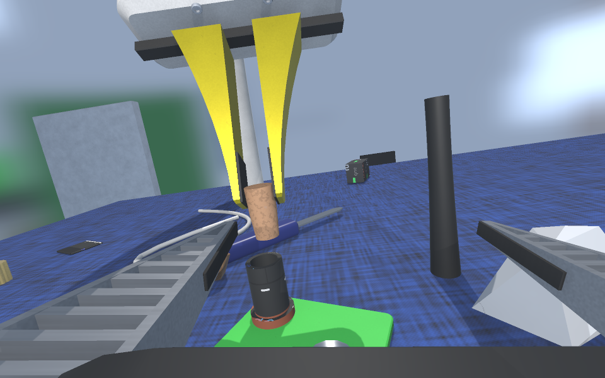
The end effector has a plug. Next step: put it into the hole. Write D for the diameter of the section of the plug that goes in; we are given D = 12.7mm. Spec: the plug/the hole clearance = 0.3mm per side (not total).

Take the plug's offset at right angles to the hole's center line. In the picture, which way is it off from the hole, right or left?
right
